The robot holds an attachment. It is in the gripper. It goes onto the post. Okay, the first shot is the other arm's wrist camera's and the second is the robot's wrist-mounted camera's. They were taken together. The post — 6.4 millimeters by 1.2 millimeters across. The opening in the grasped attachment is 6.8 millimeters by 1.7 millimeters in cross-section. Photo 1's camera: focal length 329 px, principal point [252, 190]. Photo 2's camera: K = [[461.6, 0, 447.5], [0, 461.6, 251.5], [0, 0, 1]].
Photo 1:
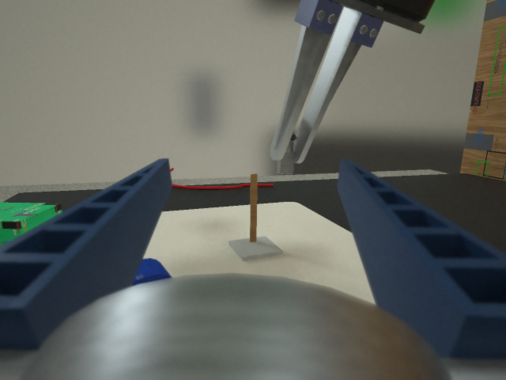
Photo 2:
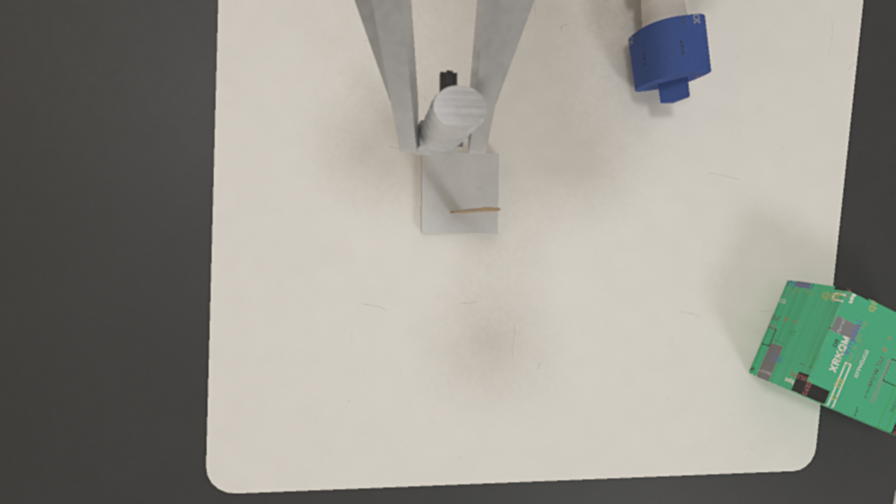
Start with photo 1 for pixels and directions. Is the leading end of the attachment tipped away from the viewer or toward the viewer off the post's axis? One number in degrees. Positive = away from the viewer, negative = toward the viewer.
0

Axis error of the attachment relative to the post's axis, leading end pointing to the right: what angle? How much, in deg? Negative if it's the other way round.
-1

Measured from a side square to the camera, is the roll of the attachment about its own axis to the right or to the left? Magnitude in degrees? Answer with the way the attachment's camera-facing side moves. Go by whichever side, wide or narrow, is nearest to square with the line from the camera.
Unclear from this view: probably between 13 deg right and 45 deg right. I'd look again from closer, or from another side.

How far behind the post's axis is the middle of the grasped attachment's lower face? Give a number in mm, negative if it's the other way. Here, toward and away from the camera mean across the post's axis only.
-10.0

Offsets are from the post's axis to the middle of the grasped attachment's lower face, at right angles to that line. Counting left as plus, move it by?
25.9 mm
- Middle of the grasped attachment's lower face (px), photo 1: [285, 173]
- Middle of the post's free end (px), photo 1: [254, 174]
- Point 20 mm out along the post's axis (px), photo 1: [254, 150]
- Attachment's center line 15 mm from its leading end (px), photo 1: [285, 154]
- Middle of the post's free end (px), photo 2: [491, 209]
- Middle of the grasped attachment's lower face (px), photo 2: [434, 144]
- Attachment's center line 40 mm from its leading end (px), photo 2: [454, 115]
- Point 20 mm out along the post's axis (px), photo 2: [509, 207]
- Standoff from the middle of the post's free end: 3.1 mm
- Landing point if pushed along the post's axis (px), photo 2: [432, 145]
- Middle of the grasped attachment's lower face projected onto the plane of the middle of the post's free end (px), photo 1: [284, 176]

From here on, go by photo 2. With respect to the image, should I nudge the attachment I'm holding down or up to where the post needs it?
down

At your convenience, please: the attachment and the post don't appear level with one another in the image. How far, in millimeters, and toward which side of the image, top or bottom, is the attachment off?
Toward the top, 20.0 mm
